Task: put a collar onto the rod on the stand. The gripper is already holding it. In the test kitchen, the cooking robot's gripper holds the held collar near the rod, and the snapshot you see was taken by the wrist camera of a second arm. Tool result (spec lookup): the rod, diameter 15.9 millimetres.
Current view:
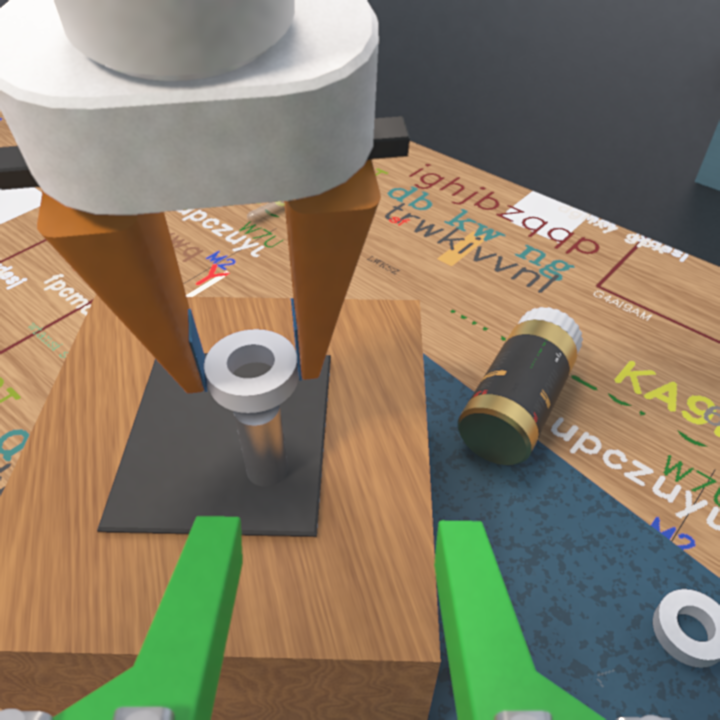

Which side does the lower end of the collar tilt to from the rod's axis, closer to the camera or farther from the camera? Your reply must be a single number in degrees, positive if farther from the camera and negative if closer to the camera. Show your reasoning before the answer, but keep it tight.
Lower end at (253, 379)
10 mm back along its center line: (250, 359)
If it were straight, that would be at (250, 359)
The difference has a component of 0.0 px closer to the camera
At about 2.06 px/mm, that's 0.0 / 2.06 = 0.0 mm
Its rear end leans asin(0.0 / 10) = 0° that way
Answer: 0

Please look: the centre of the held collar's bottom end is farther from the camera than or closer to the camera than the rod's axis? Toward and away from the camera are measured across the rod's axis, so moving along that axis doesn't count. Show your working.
Lower end at (253, 379), rod at (256, 407)
Gap along the axis ≈ 2.1 mm
Pushed straight on, it lands at (254, 383)
Its miss has a component of 24.2 px farther from the camera
Scale that way ≈ 2.13 px/mm
Offset = 24.2 / 2.13 = 11.4 mm
Answer: Farther
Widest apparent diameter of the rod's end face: 47 px
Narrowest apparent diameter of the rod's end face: 35 px
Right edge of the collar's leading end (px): (297, 371)
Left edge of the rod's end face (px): (233, 411)
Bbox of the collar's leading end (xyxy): [209, 347, 298, 413]
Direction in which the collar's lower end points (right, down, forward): [0.00, 0.70, 0.72]
